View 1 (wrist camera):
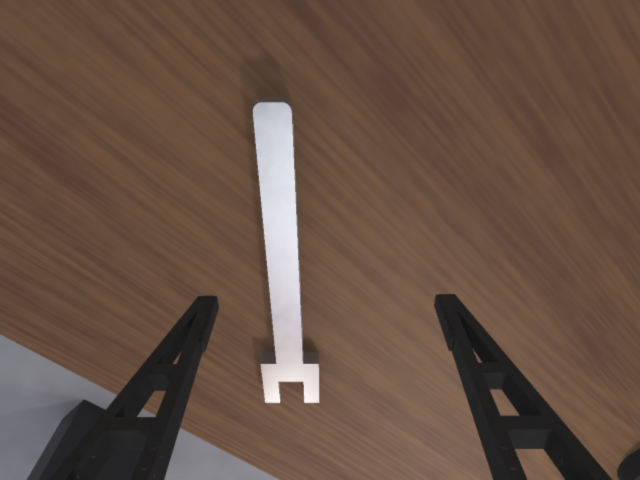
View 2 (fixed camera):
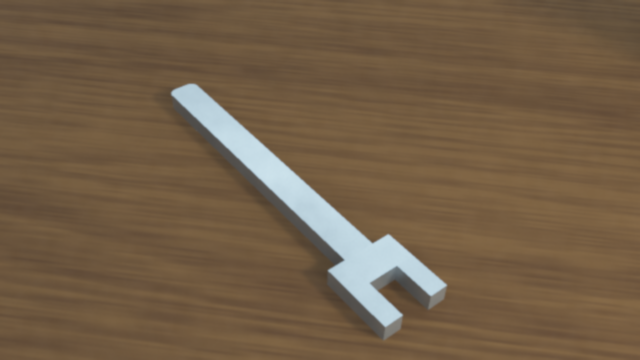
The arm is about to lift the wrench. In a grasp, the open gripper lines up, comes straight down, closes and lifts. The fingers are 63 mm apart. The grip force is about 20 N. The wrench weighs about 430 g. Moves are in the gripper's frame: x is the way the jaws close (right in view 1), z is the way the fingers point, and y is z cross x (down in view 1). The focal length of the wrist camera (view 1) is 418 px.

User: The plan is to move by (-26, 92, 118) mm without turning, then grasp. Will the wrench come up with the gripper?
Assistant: Yes.
